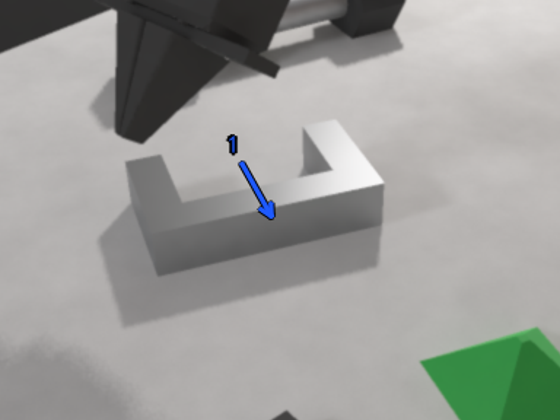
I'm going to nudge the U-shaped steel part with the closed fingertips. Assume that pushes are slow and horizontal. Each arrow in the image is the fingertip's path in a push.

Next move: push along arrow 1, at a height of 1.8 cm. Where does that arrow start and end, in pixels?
From (241, 163) to (271, 216)

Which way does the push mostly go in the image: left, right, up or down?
down

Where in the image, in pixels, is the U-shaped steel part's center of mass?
(257, 202)

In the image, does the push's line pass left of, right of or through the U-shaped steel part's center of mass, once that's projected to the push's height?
Through it

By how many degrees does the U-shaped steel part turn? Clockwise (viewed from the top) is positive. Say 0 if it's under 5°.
0
